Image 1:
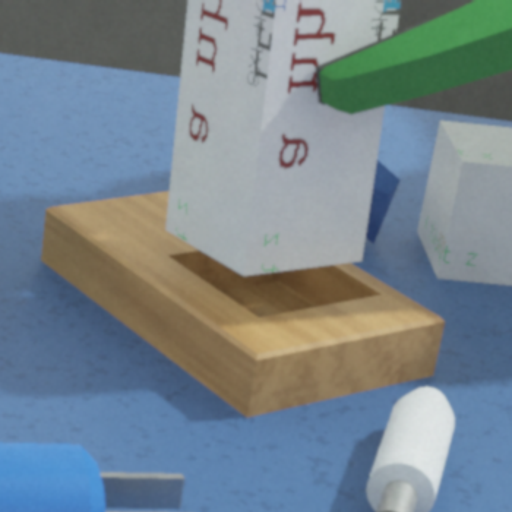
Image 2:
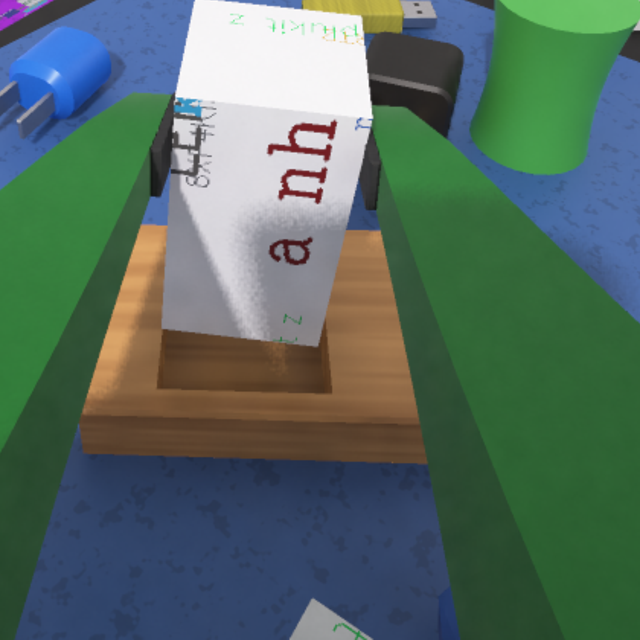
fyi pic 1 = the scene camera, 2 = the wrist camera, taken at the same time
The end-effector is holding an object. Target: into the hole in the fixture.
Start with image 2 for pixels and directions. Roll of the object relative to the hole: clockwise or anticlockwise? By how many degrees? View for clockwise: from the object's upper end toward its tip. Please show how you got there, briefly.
Across its tip, its midline runs from (171, 269) to (316, 285)
Matched to the hole, that would run from (170, 271) to (316, 282)
So it's rolled about 3° clockwise
So: clockwise, 3°

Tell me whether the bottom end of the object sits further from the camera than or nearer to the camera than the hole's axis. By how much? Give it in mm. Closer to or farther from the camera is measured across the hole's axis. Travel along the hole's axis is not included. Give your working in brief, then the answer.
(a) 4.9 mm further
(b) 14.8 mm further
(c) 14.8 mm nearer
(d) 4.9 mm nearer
Image 2: tip at (243, 277), hole at (244, 320)
Image 1: tip at (262, 245), hole at (273, 274)
Let g be the gap along the axis, d the offset away from image 2's camera, and s the offset to the right in image 2
s ≈ -0.5 mm
In image 2 it looks 8.8 mm out along the axis: 0.63 g + 0.77 d = 8.8
In image 1 it looks 5.9 mm out along the axis: 0.92 g - 0.25 d + 0.3 s = 5.9
Solving: g = 7.9 mm, d = 4.9 mm
So: a

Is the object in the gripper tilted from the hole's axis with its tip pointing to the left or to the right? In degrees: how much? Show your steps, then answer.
Tip at (243, 277)
50 mm back along its center line: (271, 84)
If it were straight, that would be at (250, 80)
The difference has a component of 20.7 px to the right
At about 5.75 px/mm, that's 20.7 / 5.75 = 3.6 mm
Its upper end leans asin(3.6 / 50) = 4° that way, so its tip points to the left
So: left, 4°

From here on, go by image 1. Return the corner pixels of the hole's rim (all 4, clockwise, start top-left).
(167, 255), (286, 236), (382, 294), (258, 317)

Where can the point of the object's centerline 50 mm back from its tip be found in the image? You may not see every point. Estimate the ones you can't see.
(290, 13)

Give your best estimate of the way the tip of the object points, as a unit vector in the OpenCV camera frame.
[-0.08, 0.91, 0.40]

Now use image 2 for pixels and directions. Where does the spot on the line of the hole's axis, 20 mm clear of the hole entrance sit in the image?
(247, 254)

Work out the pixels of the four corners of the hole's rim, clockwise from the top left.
(169, 258), (320, 262), (332, 394), (156, 388)

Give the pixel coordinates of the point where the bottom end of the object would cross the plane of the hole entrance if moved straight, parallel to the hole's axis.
(242, 302)

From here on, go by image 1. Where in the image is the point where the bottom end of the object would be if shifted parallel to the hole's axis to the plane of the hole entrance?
(257, 278)

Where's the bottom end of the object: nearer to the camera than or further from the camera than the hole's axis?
nearer
